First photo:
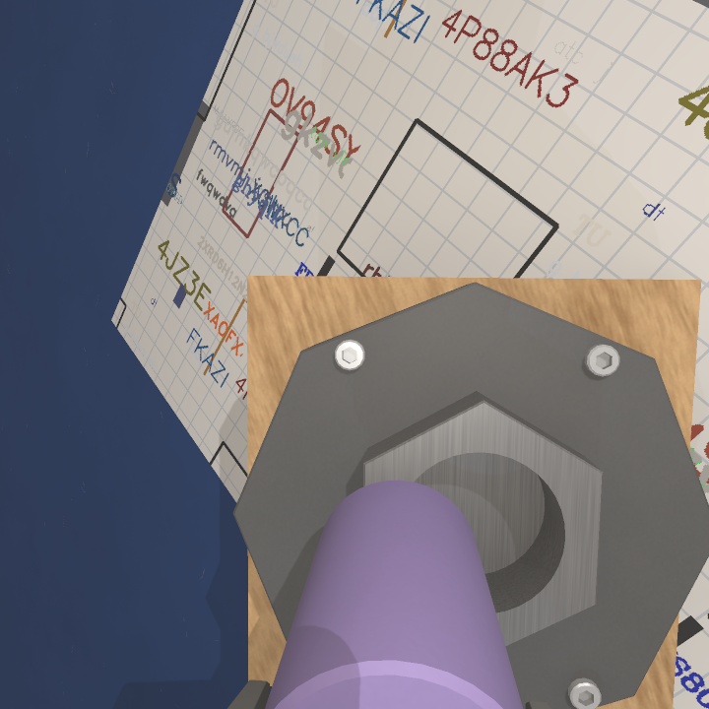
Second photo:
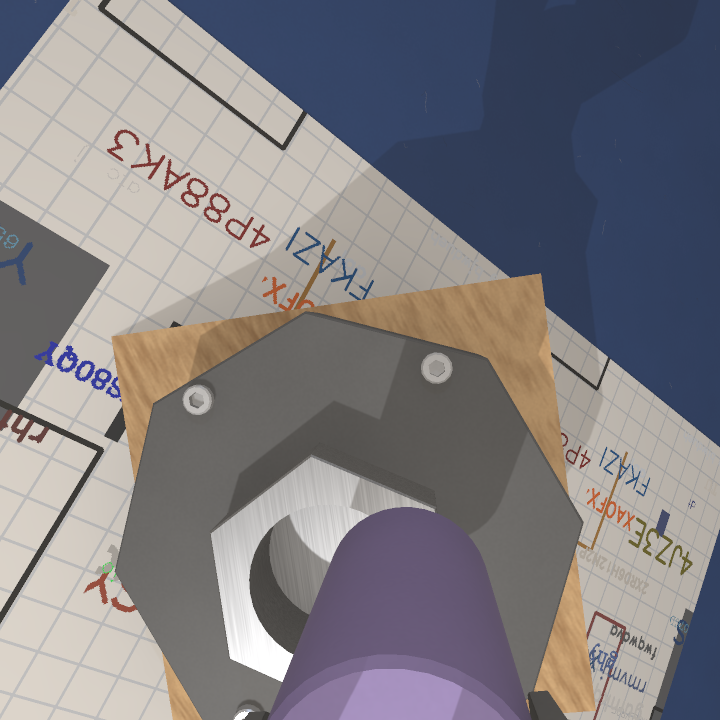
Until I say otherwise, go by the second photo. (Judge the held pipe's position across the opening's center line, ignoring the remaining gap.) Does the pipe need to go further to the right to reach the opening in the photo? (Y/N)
N
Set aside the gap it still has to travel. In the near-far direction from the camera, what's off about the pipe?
It's too near the camera.
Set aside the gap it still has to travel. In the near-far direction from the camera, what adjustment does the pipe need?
Move it farther from the camera.
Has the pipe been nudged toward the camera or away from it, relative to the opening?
Toward it
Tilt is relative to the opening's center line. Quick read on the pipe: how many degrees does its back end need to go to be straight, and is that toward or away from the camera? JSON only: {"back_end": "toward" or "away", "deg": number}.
{"back_end": "away", "deg": 2}
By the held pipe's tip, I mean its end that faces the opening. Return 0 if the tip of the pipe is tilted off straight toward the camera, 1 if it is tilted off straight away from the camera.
1
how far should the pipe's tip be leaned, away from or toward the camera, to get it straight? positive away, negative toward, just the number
-2°
